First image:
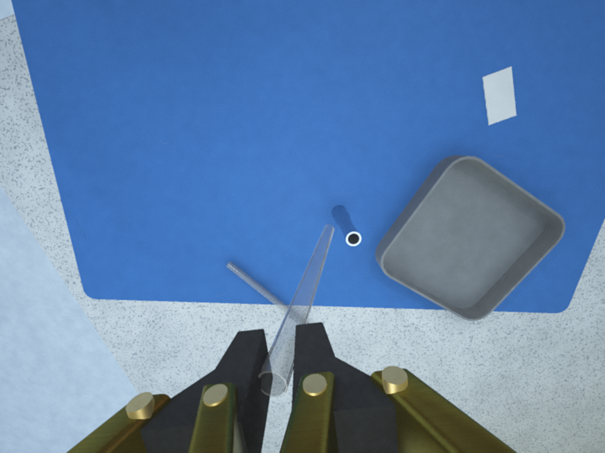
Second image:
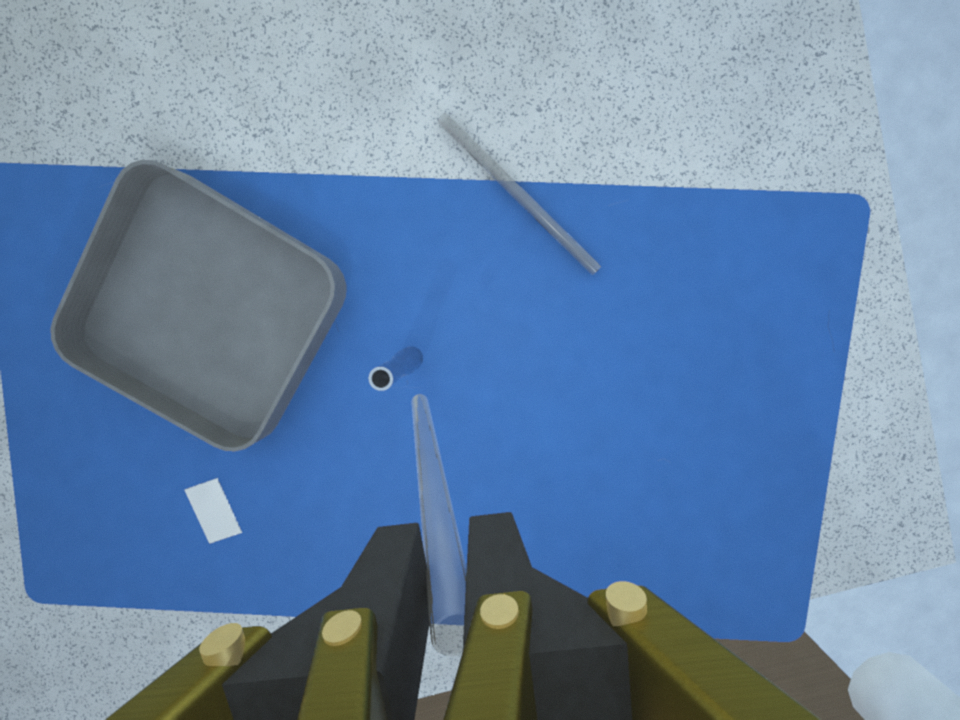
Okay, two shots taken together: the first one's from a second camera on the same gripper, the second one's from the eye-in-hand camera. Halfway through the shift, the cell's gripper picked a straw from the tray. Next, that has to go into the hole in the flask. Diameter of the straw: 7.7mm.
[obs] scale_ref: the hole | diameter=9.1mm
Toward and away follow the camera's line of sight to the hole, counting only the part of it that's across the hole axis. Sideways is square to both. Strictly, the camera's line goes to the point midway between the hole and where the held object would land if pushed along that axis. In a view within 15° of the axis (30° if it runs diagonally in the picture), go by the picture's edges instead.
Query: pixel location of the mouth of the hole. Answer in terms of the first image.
[353, 238]
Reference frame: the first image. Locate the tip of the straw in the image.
[328, 229]
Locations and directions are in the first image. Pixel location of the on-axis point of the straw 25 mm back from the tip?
[325, 239]
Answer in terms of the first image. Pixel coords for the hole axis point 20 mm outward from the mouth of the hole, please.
[359, 249]
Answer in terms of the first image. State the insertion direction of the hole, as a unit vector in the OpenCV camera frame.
[0.00, -0.31, 0.95]
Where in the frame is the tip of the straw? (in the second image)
[419, 402]
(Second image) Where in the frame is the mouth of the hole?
[380, 378]
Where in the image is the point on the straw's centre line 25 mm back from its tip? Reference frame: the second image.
[422, 417]
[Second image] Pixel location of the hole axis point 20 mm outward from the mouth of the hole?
[368, 386]
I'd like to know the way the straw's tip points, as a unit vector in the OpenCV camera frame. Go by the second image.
[-0.18, -0.16, 0.97]
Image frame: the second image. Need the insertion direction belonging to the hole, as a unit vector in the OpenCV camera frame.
[0.02, -0.13, 0.99]
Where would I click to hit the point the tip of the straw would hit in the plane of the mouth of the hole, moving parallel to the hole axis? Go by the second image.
[421, 399]
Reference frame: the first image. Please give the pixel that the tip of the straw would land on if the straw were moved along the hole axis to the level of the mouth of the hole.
[328, 226]
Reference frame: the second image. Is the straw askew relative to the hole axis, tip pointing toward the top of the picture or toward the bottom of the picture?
up
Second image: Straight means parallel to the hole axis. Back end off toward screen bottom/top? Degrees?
Toward screen bottom, 2°
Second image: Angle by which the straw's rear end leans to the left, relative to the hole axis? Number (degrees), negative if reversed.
-12
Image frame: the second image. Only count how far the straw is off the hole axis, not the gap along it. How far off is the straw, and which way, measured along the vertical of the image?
10.0 mm toward the bottom
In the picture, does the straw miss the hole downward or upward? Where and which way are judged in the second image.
It misses downward in the picture.
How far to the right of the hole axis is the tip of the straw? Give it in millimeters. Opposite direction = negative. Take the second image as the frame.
+19.9
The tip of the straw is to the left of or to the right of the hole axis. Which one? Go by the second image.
right
